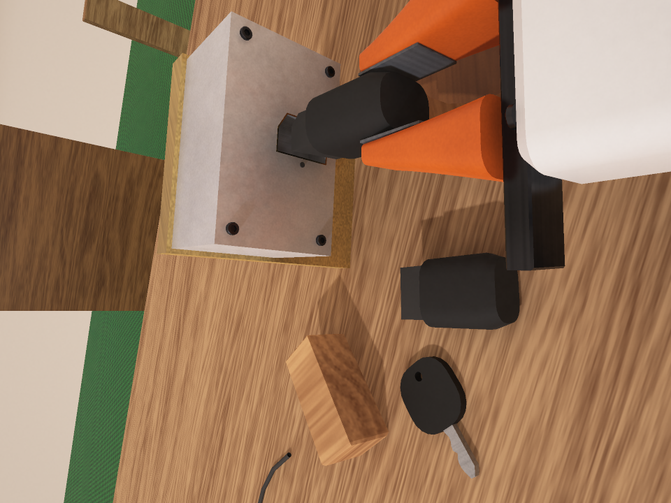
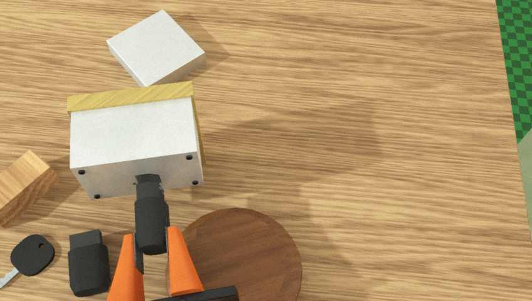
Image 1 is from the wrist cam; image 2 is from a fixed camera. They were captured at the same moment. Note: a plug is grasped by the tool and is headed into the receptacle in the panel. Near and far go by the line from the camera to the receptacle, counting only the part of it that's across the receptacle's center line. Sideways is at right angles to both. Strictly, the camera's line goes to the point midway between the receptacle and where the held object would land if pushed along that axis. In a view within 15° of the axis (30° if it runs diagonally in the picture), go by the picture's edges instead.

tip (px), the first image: (314, 136)
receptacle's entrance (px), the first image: (303, 138)
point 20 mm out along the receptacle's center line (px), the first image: (337, 124)
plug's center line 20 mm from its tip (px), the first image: (352, 123)
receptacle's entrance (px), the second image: (149, 181)
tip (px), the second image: (150, 188)
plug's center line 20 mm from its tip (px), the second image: (152, 216)
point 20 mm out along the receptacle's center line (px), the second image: (151, 209)
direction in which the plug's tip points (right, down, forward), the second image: [-0.15, -0.88, 0.45]
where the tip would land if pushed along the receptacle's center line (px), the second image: (150, 182)
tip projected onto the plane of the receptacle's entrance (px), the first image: (308, 139)

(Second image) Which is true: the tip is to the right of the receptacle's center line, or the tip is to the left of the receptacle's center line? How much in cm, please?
0.1 cm right

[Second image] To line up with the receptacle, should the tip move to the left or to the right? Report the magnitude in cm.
0.1 cm left

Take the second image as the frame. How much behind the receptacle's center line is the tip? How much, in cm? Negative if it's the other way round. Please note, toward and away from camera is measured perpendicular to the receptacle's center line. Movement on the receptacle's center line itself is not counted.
0.2

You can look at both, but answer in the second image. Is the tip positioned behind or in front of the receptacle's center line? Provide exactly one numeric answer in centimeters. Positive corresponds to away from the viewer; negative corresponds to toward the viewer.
0.2

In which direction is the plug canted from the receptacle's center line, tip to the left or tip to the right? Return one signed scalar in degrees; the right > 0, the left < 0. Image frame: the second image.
0.4

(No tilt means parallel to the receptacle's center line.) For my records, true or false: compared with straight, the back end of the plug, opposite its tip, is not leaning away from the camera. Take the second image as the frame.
False

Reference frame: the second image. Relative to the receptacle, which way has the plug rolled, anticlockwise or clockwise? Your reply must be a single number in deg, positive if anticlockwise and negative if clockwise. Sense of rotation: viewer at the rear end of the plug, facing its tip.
5.4

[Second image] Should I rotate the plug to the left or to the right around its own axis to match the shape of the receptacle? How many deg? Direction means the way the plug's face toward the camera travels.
5.4° right
